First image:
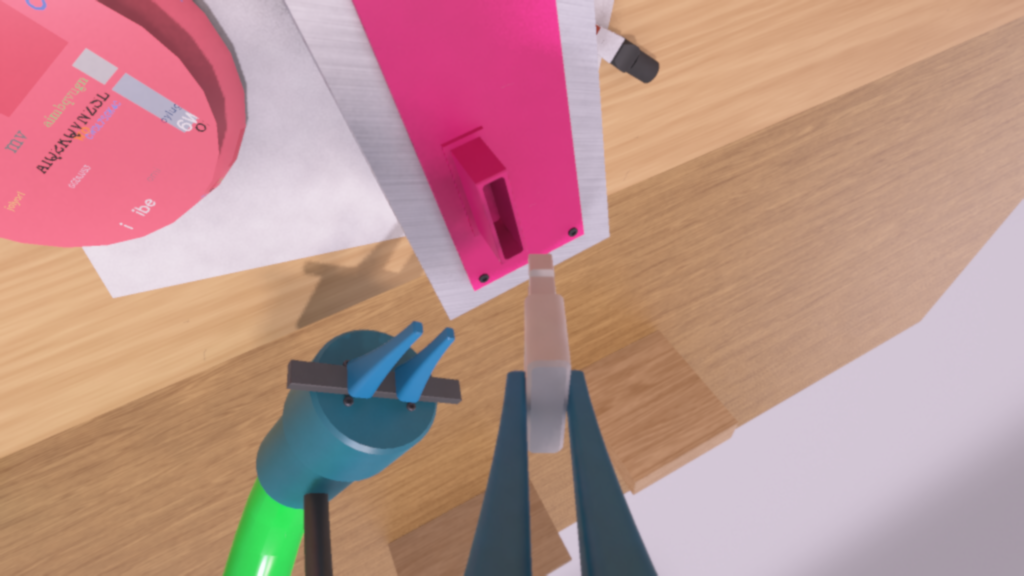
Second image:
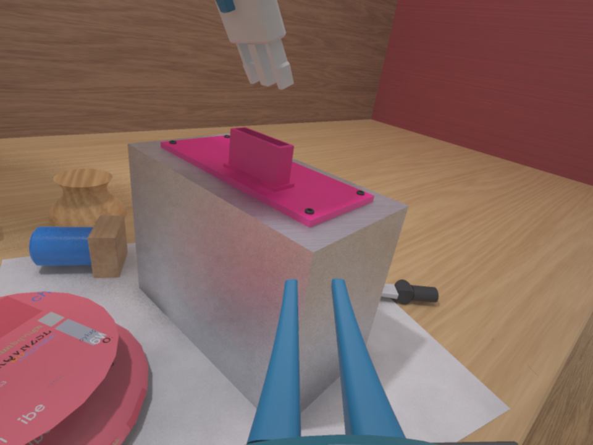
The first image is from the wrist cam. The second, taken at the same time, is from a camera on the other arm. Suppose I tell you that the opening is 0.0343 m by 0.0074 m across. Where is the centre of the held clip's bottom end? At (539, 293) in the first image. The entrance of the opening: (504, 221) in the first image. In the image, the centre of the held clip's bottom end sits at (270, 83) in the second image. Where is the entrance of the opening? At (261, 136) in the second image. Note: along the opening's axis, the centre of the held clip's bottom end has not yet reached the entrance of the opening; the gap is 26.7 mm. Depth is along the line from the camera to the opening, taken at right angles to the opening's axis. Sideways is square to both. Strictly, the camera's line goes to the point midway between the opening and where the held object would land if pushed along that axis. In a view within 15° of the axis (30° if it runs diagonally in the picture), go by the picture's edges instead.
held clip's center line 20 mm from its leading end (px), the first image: (542, 344)
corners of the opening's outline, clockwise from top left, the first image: (481, 186), (503, 175), (523, 251), (505, 260)
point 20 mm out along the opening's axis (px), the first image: (533, 261)
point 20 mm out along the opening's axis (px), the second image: (264, 95)
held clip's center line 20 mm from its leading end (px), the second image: (255, 37)
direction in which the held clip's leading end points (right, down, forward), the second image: [0.28, 0.76, 0.59]
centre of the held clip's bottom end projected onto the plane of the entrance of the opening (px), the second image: (265, 140)
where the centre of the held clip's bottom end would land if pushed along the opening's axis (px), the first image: (500, 238)
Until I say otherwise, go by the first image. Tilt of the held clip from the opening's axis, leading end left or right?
right
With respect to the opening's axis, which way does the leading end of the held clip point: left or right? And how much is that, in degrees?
right, 20.9°
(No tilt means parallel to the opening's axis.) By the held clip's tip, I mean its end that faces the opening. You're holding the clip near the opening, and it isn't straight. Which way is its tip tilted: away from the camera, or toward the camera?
away
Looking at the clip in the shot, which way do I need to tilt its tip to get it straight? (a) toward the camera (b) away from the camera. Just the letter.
a
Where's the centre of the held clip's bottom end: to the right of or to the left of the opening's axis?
left
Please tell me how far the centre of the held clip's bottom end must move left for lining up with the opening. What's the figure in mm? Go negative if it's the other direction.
-4
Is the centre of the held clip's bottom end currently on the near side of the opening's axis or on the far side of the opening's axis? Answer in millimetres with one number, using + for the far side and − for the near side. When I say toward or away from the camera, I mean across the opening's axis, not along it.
5
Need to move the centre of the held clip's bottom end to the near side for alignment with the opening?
yes
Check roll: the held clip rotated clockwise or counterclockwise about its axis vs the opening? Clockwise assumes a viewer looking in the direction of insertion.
clockwise
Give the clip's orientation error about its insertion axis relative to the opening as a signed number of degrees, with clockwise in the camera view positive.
12.7°
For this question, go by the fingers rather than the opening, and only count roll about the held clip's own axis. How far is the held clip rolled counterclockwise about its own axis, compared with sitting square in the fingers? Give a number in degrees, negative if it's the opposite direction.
0.0
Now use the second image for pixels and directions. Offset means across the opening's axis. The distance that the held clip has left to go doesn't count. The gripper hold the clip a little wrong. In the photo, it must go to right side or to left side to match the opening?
Left side
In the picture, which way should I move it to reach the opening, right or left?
left
